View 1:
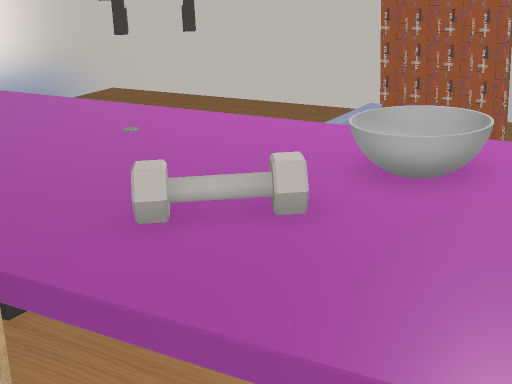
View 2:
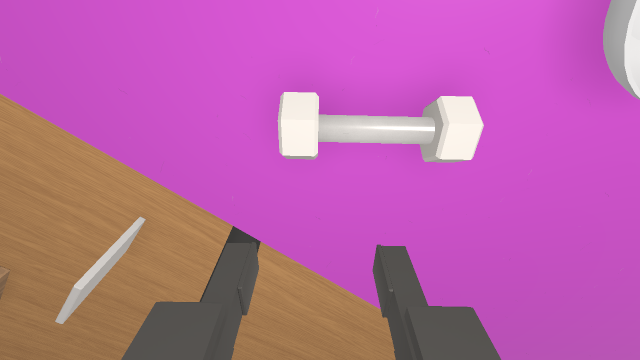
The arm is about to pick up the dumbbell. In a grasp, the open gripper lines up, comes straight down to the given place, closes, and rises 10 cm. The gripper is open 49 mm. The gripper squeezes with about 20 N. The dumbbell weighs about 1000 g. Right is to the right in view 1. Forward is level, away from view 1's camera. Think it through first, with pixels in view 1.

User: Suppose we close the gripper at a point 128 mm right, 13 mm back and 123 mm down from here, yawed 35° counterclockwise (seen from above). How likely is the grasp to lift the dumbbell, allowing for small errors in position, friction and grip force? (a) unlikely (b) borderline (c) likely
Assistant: Open fingertips: (282, 168) and (321, 157)
Their height above the table: 54 mm
Way in: clear.
Between the pads: nothing. They close 4 mm short of it.
Answer: a
